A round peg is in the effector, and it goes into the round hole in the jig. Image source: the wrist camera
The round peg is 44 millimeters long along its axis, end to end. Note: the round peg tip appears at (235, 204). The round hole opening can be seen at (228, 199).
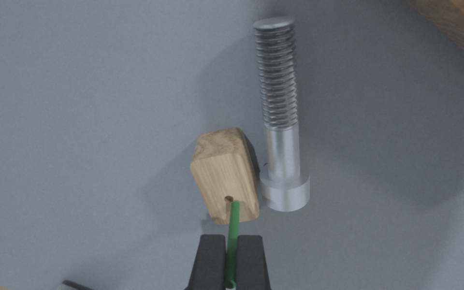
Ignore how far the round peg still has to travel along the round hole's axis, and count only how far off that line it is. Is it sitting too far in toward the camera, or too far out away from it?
Too far out away from it

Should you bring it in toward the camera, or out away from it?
In toward the camera

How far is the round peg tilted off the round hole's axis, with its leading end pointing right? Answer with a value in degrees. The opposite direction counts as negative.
1

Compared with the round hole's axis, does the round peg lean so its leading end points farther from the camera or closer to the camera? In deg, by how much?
6° farther

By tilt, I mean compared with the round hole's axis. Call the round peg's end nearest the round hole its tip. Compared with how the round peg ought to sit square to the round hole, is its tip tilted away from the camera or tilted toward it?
Away from the camera

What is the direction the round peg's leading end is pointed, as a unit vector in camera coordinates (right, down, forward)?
[0.06, -0.45, 0.89]

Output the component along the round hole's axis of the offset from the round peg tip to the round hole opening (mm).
1.7
